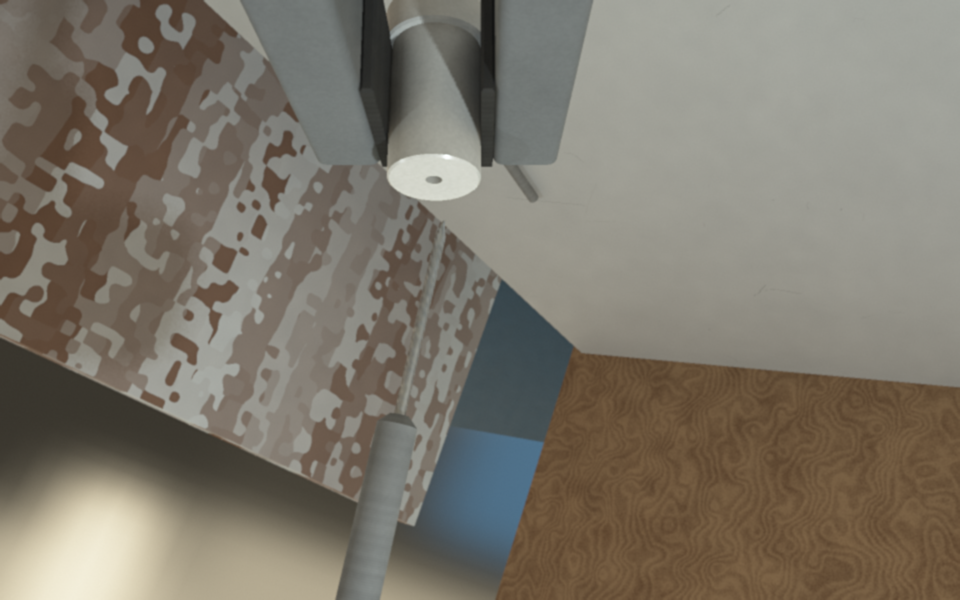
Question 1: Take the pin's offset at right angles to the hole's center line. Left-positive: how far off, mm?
-2.0 mm
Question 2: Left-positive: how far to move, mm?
2.0 mm
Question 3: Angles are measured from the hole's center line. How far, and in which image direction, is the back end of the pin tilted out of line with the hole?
11° to the left
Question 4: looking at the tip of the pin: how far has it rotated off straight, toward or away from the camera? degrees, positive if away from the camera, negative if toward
-5°
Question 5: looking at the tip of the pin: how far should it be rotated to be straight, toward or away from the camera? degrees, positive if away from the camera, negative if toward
+5°
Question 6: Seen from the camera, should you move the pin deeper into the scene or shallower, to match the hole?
Shallower
